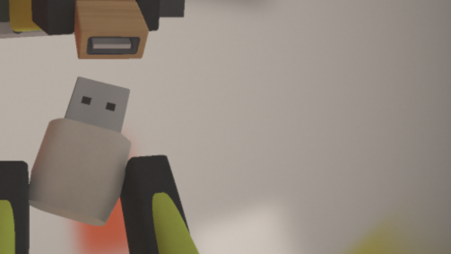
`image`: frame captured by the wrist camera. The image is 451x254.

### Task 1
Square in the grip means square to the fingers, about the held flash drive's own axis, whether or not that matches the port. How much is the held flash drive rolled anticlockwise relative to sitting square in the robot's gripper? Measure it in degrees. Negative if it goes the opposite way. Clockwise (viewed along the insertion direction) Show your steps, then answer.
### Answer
Across its tip, its midline runs from (77, 81) to (128, 94)
Square in the fingers, that would run from (77, 80) to (128, 94)
So it's rolled about 2° anticlockwise
Final answer: +2
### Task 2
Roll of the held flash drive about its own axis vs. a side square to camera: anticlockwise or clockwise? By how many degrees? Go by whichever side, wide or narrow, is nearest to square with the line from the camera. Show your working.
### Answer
Across its tip, its midline runs from (77, 81) to (128, 94)
Square to the camera, that would run from (77, 80) to (128, 94)
So it's rolled about 1° anticlockwise
Final answer: Anticlockwise, 1 deg
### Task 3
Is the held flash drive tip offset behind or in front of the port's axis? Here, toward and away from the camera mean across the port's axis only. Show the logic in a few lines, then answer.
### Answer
Tip at (103, 87), port at (113, 45)
Gap along the axis ≈ 11.8 mm
Pushed straight in, it lands at (96, 52)
Its miss has a component of 3.1 px away from the viewer
Scale that way ≈ 3.01 px/mm
Offset = 3.1 / 3.01 = 1.0 mm
Final answer: Behind
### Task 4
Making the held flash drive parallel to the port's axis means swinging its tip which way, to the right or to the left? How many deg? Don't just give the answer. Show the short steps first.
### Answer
Tip at (103, 87)
20 mm back along its center line: (79, 169)
If it were straight, that would be at (116, 166)
The difference has a component of 38.1 px to the left
At about 5.23 px/mm, that's 38.1 / 5.23 = 7.3 mm
Its tail end leans asin(7.3 / 20) = 21° that way, so its tip points to the right
Final answer: Left, 21 deg
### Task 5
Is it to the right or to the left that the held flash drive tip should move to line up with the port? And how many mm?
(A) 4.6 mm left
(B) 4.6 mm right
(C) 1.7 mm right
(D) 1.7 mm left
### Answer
B
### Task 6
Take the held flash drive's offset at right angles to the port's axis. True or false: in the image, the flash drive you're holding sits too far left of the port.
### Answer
True
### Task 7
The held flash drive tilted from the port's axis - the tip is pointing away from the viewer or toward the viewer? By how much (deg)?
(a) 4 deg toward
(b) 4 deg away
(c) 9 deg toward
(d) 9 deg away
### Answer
a
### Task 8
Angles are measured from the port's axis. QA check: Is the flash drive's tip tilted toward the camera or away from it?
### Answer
The tip is tilted 4° toward the camera.
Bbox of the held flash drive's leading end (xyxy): [76, 75, 130, 99]
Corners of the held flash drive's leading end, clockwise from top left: (77, 75), (130, 88), (127, 99), (76, 86)
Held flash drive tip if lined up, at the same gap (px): (122, 80)
